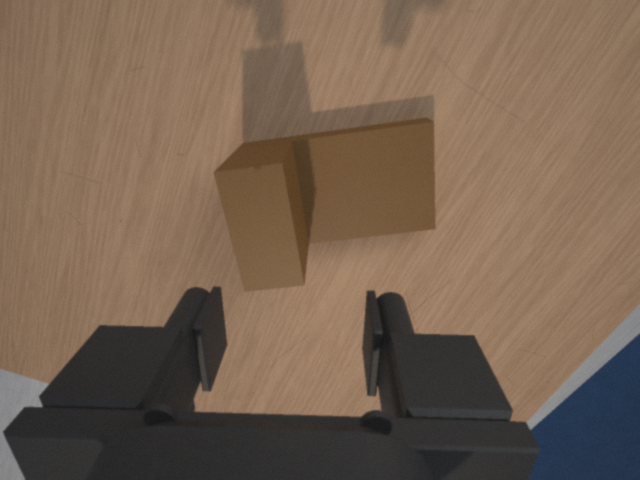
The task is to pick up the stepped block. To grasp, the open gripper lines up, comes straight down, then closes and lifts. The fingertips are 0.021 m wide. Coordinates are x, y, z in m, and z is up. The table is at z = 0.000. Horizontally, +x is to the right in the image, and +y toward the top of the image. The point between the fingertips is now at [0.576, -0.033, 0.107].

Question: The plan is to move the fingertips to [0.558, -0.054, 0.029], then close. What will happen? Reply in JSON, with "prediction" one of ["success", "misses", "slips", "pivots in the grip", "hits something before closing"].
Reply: {"prediction": "success"}

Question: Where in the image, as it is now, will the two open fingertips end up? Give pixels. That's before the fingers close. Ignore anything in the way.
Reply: [231, 255] and [312, 257]
